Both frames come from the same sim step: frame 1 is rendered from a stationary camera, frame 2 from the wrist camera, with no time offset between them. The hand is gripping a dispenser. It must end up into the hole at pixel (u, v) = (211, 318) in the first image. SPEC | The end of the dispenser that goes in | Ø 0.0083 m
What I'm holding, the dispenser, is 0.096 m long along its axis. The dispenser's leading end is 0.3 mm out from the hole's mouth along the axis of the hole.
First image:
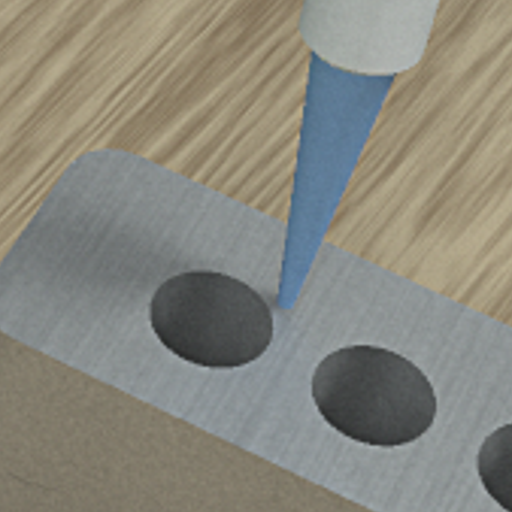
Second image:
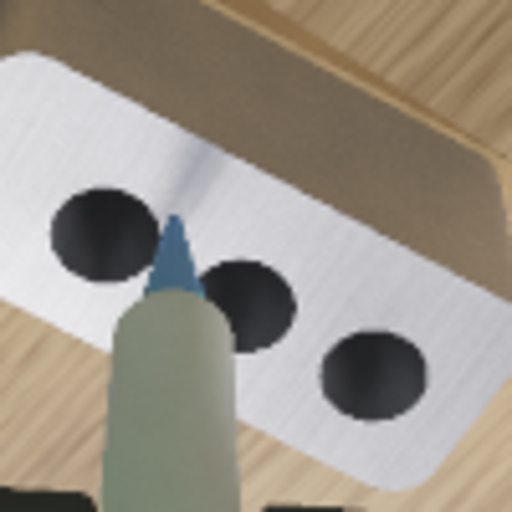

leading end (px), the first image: [285, 303]
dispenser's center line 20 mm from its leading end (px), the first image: [331, 140]
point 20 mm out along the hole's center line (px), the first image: [253, 177]
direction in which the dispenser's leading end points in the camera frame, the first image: [-0.16, 0.77, 0.62]
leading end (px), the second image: [174, 221]
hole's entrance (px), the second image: [105, 236]
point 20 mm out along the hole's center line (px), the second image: [94, 336]
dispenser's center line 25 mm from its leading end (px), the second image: [173, 315]
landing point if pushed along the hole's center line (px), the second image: [174, 220]
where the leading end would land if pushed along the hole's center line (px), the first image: [284, 305]

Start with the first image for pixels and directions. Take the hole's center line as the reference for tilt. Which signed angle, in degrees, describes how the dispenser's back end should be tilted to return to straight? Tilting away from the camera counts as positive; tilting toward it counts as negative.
-8.2°

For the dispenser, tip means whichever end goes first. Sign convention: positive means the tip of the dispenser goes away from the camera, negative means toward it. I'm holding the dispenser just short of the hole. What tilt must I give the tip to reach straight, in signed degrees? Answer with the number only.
8.2

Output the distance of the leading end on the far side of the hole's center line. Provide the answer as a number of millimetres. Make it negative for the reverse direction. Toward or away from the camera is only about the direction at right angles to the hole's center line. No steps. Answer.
4.5

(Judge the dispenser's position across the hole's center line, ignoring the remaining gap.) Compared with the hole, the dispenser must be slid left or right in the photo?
Left

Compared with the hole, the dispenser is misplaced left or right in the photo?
Right
